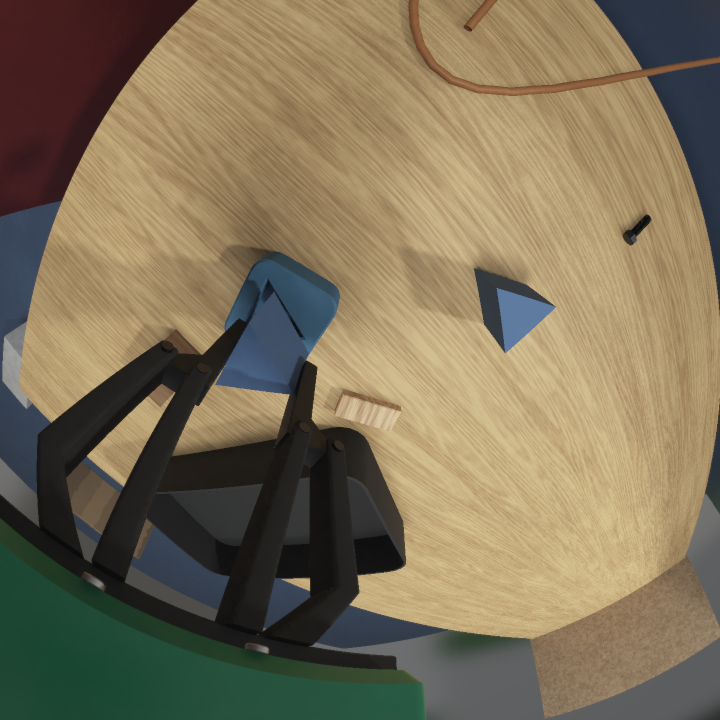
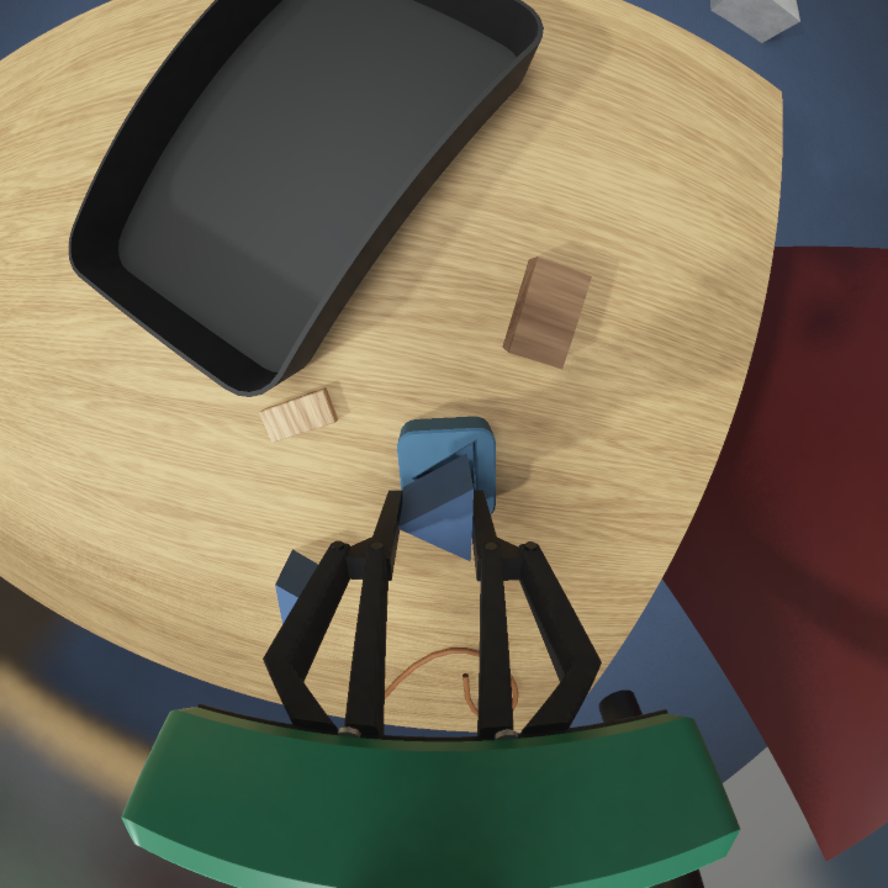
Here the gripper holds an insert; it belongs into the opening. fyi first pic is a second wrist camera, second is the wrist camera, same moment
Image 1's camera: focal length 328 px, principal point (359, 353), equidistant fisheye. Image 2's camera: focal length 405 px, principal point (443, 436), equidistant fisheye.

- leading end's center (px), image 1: (274, 331)
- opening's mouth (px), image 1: (269, 318)
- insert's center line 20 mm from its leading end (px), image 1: (263, 348)
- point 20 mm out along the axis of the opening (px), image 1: (258, 334)
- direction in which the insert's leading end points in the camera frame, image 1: [0.03, -0.48, 0.88]
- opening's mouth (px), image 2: (455, 476)
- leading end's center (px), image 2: (444, 487)
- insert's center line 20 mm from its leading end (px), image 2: (445, 506)
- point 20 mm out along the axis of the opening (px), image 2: (457, 493)
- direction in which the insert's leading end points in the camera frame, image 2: [-0.02, -0.34, 0.94]
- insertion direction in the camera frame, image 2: [-0.02, -0.34, 0.94]
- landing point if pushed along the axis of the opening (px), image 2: (444, 478)
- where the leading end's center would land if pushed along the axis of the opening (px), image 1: (279, 322)
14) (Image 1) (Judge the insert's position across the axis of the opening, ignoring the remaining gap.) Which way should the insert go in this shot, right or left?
It should go left.
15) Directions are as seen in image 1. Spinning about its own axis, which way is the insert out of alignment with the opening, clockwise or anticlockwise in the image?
It's out clockwise.
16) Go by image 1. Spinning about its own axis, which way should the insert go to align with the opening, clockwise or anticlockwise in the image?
It should go anticlockwise.
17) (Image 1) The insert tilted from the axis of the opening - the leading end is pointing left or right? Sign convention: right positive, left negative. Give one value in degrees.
0
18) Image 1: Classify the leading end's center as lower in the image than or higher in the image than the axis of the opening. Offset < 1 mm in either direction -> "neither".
lower
